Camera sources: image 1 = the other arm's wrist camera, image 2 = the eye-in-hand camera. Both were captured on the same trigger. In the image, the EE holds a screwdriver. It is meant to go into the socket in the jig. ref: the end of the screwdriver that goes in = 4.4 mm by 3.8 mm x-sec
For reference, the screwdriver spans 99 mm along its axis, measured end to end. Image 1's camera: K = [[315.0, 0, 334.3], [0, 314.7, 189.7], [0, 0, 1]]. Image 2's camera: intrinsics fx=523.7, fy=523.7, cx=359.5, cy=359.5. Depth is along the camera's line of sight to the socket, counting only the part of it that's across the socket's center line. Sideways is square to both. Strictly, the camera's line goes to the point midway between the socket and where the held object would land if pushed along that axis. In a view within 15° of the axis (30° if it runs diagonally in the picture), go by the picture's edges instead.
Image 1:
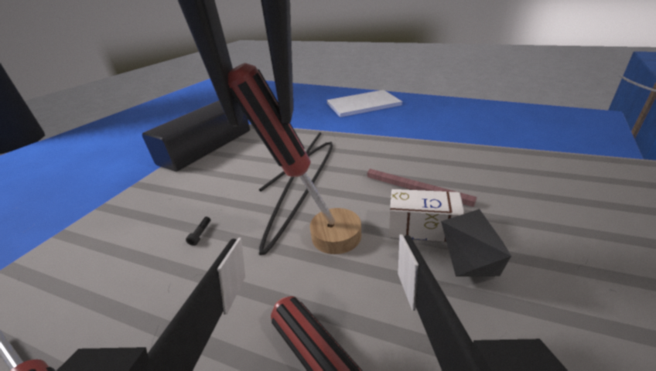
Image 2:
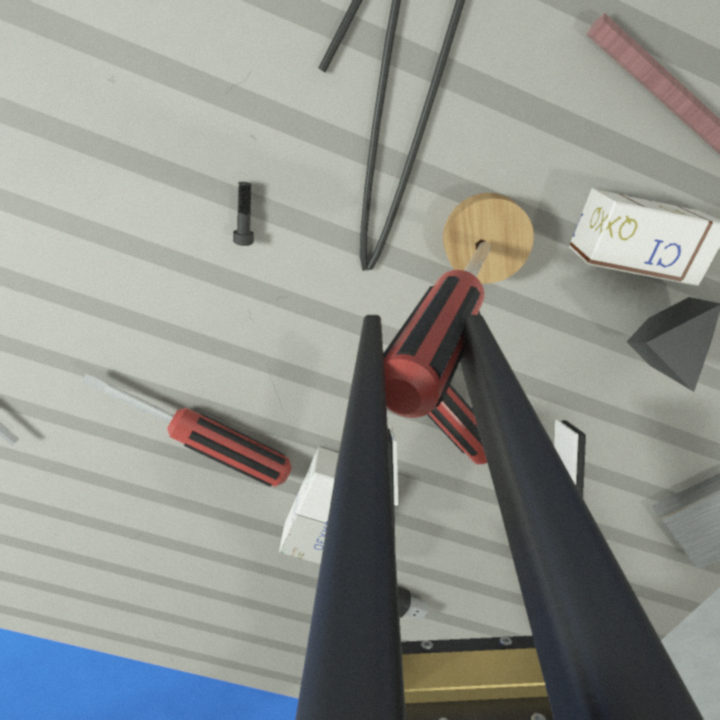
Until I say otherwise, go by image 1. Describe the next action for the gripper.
Swing the screwdriver's back end 20 deg to the right, pivoting on its tip. Turn it 11 deg anticlockwise, as seen from its back end. Move the screwdriver 1.2 mm to the left. Then guide it straight in.
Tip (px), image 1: [332, 222]
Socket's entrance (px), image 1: [330, 225]
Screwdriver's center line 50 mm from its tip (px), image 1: [292, 157]
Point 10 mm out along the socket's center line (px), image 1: [329, 212]
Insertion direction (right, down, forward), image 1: [0.08, 0.82, 0.57]
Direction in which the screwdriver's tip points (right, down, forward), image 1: [0.41, 0.73, 0.55]
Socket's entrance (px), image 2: [481, 245]
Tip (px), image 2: [485, 246]
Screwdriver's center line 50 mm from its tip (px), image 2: [453, 302]
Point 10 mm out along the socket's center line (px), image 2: [486, 254]
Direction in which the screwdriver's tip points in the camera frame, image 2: [0.37, -0.49, 0.79]
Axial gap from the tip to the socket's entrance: 1.8 mm
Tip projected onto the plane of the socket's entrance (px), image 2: [484, 245]
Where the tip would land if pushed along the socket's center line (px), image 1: [332, 224]
